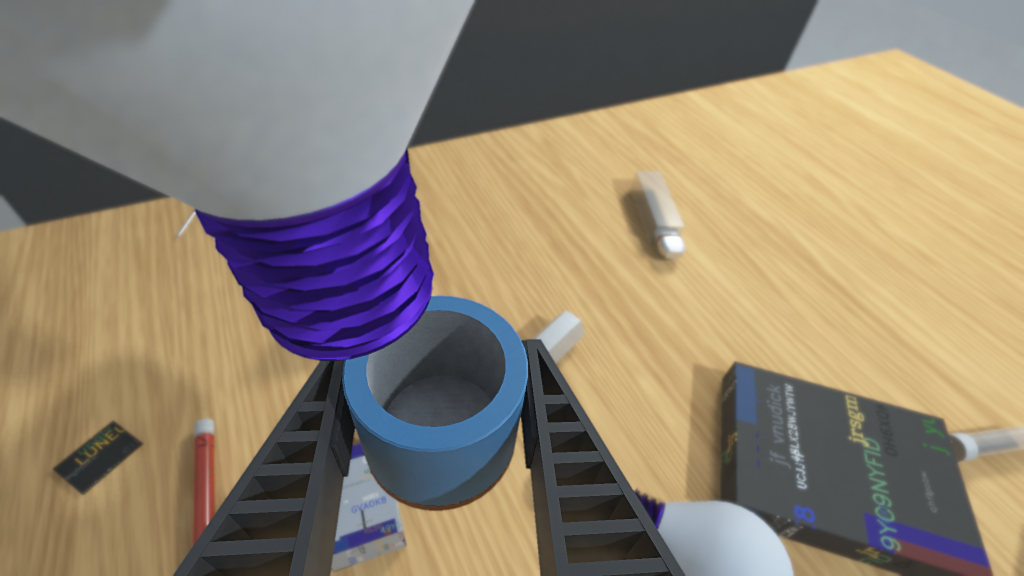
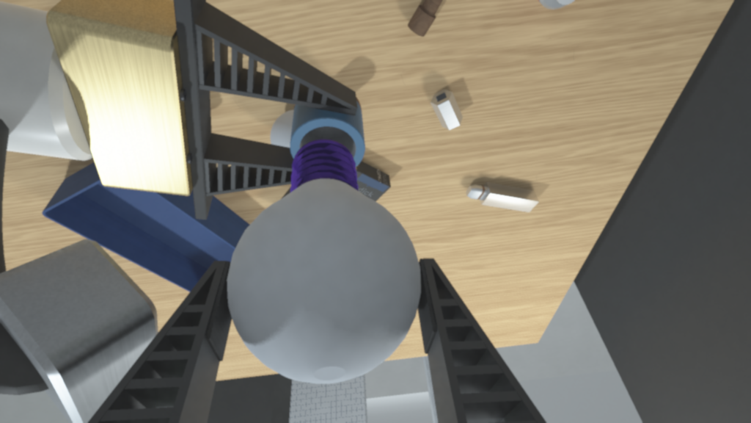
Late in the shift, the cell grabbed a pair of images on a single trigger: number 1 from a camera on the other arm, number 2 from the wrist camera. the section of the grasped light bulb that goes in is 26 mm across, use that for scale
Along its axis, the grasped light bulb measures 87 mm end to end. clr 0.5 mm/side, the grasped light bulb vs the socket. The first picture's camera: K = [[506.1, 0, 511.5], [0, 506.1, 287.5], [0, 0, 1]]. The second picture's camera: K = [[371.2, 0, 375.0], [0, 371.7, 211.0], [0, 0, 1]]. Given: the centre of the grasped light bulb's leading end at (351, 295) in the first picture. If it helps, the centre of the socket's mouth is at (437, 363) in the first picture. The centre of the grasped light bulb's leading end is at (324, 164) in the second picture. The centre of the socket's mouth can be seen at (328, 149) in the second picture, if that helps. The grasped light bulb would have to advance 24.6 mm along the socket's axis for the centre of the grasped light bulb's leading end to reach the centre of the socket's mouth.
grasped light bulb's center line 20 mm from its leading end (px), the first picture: (310, 189)
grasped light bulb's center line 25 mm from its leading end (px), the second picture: (325, 204)
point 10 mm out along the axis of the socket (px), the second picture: (327, 163)
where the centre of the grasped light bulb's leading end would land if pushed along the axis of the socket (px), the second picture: (324, 128)
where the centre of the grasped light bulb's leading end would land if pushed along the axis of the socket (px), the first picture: (372, 381)
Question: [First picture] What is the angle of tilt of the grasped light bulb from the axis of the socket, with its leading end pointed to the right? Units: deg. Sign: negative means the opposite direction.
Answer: 5.3
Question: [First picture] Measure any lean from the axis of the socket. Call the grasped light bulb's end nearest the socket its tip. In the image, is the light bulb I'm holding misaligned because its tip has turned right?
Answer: Yes
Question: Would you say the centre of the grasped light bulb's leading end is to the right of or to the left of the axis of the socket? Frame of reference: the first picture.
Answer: left
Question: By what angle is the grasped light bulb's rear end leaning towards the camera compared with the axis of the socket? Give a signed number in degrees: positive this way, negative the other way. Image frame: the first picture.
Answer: -1.5
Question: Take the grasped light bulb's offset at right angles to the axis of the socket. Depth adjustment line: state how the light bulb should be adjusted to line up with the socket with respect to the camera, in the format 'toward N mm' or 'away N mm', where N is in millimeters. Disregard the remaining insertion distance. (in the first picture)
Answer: away 1.5 mm
